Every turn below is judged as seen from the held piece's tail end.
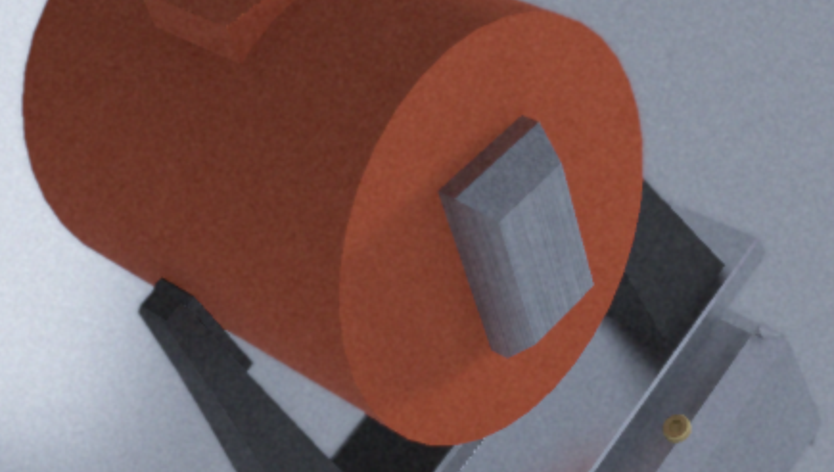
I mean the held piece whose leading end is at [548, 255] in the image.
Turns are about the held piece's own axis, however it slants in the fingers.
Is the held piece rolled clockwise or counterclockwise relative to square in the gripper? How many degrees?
counterclockwise, 11.7 degrees

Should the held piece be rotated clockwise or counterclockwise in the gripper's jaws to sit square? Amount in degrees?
clockwise, 11.7 degrees
